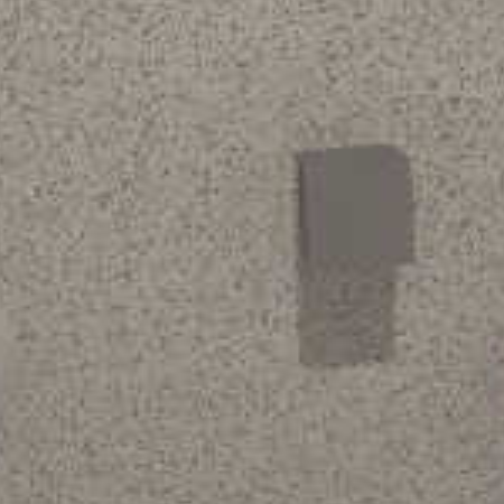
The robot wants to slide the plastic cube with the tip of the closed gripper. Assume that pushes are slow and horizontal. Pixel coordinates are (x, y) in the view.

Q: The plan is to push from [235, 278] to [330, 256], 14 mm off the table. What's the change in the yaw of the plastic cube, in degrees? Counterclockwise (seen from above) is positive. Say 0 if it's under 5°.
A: 30
